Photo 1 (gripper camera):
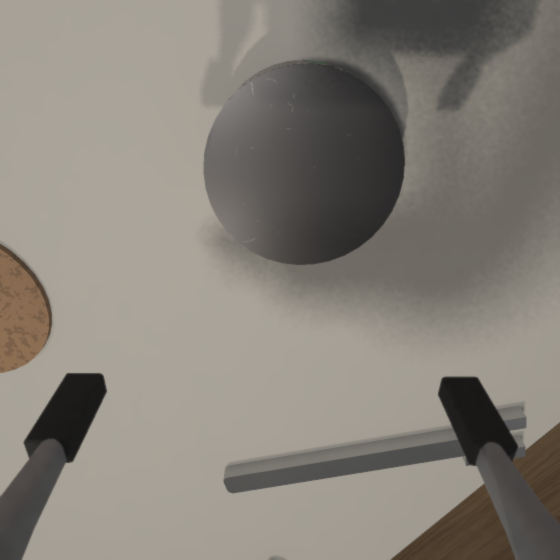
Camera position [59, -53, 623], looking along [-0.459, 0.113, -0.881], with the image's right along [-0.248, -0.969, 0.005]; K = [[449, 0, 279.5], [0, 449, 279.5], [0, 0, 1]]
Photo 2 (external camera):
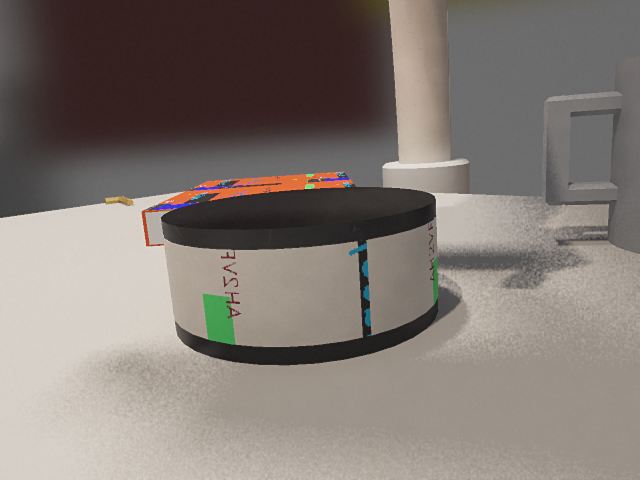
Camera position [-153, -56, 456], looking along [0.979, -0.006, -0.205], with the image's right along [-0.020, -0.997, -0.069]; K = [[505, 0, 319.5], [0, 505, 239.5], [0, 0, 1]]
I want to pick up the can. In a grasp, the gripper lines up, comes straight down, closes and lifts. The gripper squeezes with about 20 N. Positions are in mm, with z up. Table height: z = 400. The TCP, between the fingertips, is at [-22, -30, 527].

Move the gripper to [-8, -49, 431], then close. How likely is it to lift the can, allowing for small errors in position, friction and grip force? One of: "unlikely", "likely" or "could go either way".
likely

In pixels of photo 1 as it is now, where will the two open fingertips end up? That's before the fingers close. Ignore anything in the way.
[202, 206] and [410, 209]

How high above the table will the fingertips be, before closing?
31 mm
